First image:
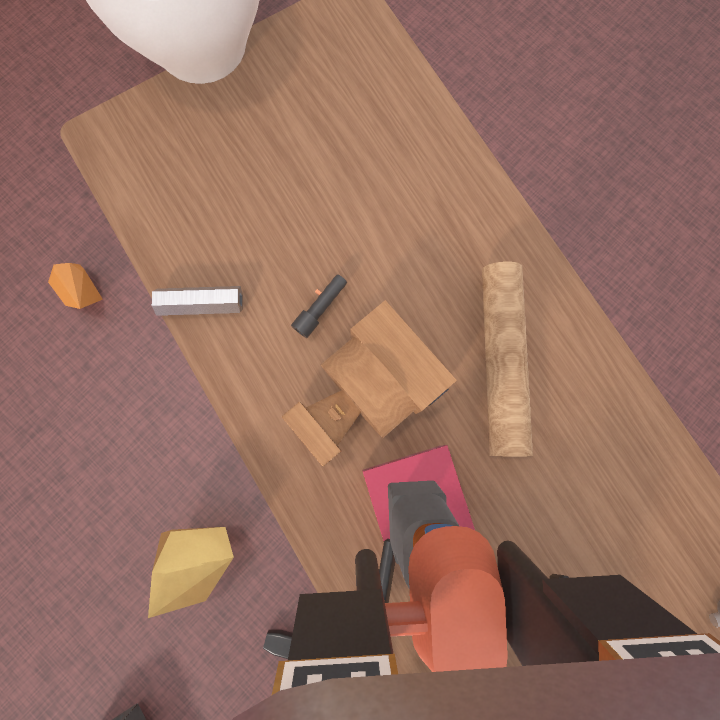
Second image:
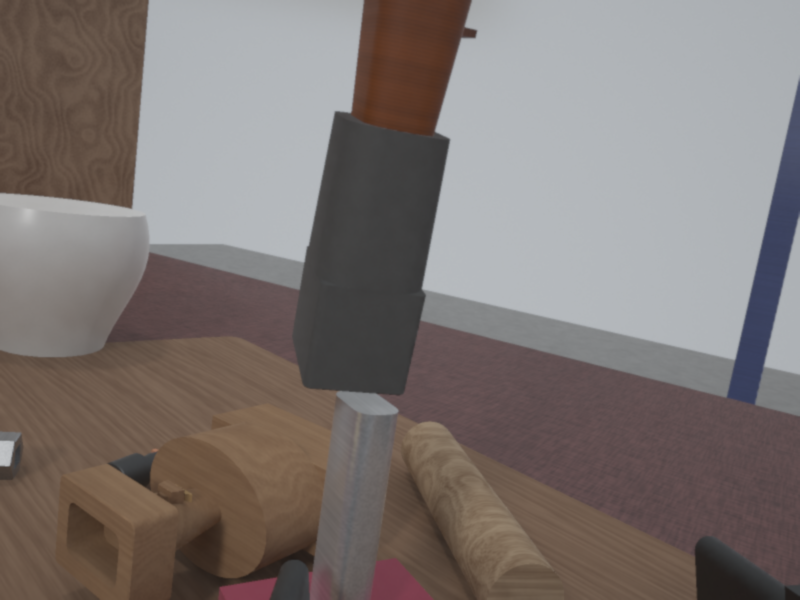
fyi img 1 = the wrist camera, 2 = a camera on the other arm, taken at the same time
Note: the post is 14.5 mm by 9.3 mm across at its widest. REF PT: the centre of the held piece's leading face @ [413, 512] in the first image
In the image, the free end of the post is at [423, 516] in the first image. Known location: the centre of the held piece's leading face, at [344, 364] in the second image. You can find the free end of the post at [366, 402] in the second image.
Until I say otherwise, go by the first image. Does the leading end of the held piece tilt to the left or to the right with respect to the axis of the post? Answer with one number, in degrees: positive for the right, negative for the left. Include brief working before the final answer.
Leading end at [413, 512]
50 mm back along its center line: [436, 561]
If it were straight, that would be at [431, 533]
The difference has a component of 4.3 px to the right
At about 3.35 px/mm, that's 4.3 / 3.35 = 1.3 mm
Its back end leans asin(1.3 / 50) = 1° that way, so its leading end points to the left
Final answer: -1
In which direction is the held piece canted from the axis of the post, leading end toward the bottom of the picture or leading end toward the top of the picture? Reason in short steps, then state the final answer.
Leading end at [413, 512]
50 mm back along its center line: [436, 561]
If it were straight, that would be at [431, 533]
The difference has a component of 28.2 px toward the bottom of the picture
At about 3.51 px/mm, that's 28.2 / 3.51 = 8.0 mm
Its back end leans asin(8.0 / 50) = 9° that way, so its leading end points toward the top of the picture
Final answer: up
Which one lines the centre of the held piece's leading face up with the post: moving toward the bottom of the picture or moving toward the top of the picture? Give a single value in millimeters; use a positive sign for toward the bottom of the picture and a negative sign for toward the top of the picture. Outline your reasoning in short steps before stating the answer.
Leading end at [413, 512], post at [423, 516]
Gap along the axis ≈ 6.8 mm
Pushed straight on, it lands at [411, 510]
Its miss has a component of 6.0 px toward the top of the picture
Scale that way ≈ 2.54 px/mm
Offset = 6.0 / 2.54 = 2.4 mm
Final answer: 2.4
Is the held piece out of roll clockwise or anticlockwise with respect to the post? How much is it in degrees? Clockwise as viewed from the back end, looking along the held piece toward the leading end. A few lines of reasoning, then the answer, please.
Across its leading end, its midline runs from [388, 513] to [437, 511]
Matched to the post, that would run from [389, 519] to [436, 505]
So it's rolled about 14° clockwise
Final answer: 14 deg clockwise
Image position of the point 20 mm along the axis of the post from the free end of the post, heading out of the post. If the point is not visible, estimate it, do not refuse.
[430, 523]
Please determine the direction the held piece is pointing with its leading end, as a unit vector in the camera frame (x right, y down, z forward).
[-0.03, 0.00, 1.00]
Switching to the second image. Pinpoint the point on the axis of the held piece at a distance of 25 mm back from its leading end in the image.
[368, 243]
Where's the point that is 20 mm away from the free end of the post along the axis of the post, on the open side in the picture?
[380, 303]
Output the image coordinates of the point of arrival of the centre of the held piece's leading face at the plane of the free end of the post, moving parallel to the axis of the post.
[340, 396]
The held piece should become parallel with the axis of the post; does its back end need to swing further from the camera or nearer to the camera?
further
